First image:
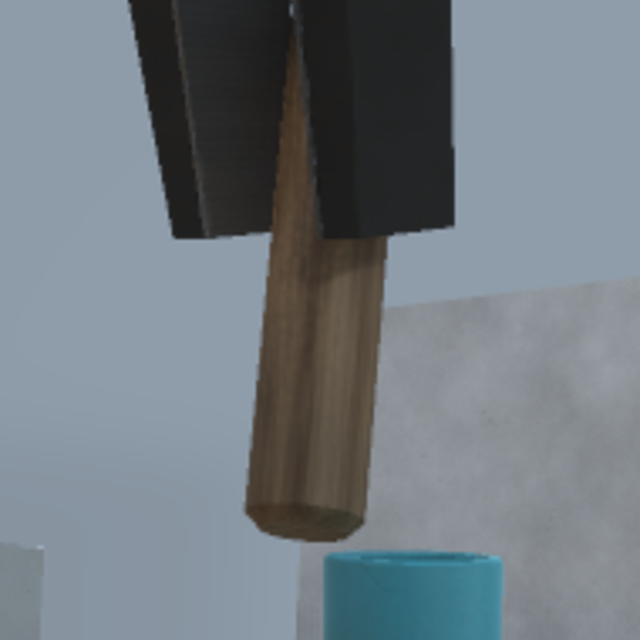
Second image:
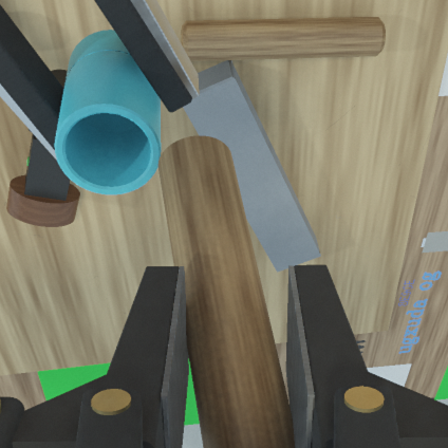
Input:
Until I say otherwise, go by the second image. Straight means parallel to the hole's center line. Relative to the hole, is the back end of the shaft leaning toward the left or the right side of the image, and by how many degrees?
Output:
Toward the right side, 6.8 degrees

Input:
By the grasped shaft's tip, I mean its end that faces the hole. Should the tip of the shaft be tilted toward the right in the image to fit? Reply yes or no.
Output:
yes

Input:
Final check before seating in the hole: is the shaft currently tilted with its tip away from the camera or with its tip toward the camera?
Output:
It is tilted with its tip 13.5° toward the camera.

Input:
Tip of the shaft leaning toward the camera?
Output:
Yes

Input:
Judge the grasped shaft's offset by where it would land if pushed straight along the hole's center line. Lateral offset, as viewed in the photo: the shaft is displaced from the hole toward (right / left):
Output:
Right

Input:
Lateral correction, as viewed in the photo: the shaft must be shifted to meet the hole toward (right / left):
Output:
Left
